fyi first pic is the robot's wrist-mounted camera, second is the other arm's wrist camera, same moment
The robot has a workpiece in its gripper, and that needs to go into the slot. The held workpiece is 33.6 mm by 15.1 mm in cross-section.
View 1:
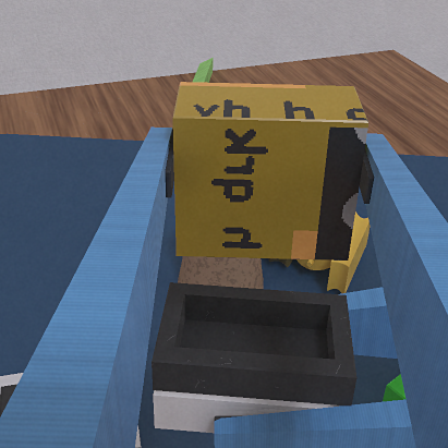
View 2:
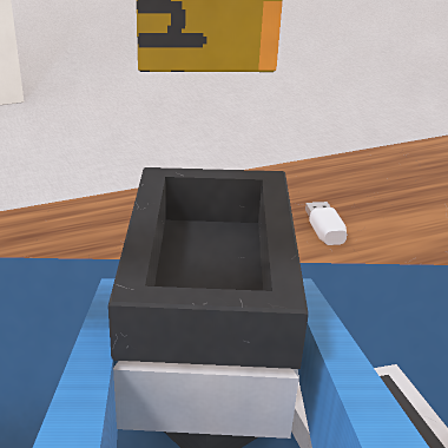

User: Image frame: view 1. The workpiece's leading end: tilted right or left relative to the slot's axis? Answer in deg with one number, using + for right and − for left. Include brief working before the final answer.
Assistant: Leading end at (260, 235)
30 mm back along its center line: (268, 103)
If it were straight, that would be at (269, 103)
The difference has a component of 1.1 px left
At about 5.5 px/mm, that's 1.1 / 5.5 = 0.2 mm
Its tail end leans asin(0.2 / 30) = 0° that way
Final answer: 0

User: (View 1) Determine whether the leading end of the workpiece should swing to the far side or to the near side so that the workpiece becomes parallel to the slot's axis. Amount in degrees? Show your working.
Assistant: If it were straight, the workpiece would be seen about 53° from end-on
It's seen about 53° from end-on
Its tail end leans 53 - 53 = 0°
Final answer: 0°

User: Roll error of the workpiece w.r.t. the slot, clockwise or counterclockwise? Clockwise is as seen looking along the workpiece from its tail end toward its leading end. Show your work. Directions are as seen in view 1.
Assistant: Across its leading end, its midline runs from (179, 233) to (342, 237)
Matched to the slot, that would run from (179, 230) to (343, 240)
So it's rolled about 3° counterclockwise
Final answer: Counterclockwise

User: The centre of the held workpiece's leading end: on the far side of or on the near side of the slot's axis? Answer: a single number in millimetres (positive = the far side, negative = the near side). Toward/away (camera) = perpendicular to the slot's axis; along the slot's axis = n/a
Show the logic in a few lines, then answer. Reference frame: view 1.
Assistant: View 1: leading end at (260, 235), slot at (255, 325)
View 2: leading end at (202, 36), slot at (211, 225)
Let g be the gap along the axis, d the offset away from view 1's camera, and s the offset to the right in view 1
s ≈ -0.2 mm
In view 1 it looks 17.8 mm out along the axis: 0.71 g + 0.71 d = 17.8
In view 2 it looks -2.1 mm across the axis (right is positive): 1.0 d - 0.01 s = -2.1
Solving: g = 27.2 mm, d = -2.1 mm
Final answer: -2.1

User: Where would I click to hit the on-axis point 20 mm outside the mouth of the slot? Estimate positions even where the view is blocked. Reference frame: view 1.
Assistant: (260, 257)

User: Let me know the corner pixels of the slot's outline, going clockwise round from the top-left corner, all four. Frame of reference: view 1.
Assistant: (184, 294), (330, 305), (335, 359), (174, 346)

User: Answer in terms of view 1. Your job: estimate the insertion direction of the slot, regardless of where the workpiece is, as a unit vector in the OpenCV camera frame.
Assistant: [-0.03, 0.87, 0.50]

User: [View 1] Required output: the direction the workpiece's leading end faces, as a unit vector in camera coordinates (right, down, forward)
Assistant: [-0.02, 0.87, 0.50]

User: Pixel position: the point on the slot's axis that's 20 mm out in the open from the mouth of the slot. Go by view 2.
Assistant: (216, 94)

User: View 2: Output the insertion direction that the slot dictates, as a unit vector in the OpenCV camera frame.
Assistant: [0.00, 0.81, 0.58]

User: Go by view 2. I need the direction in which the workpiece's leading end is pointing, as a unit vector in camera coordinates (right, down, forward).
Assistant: [0.00, 0.82, 0.58]

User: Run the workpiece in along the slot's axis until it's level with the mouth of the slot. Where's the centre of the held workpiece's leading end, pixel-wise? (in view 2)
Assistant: (197, 224)

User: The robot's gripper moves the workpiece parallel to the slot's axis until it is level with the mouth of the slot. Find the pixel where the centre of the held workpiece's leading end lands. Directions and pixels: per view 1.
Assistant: (254, 331)

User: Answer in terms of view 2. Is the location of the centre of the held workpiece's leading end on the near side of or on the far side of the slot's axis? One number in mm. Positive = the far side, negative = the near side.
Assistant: 0.2
